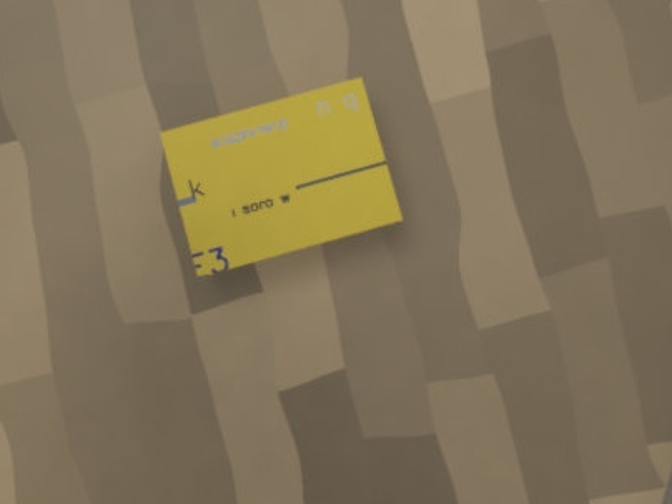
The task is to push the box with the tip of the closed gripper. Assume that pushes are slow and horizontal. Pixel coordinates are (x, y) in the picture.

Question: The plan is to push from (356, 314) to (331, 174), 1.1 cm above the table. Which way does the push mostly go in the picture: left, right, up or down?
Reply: up

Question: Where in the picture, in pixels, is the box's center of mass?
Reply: (283, 179)

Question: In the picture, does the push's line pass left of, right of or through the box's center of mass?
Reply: Right of it

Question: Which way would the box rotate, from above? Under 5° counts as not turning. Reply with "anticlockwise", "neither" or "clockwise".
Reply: anticlockwise
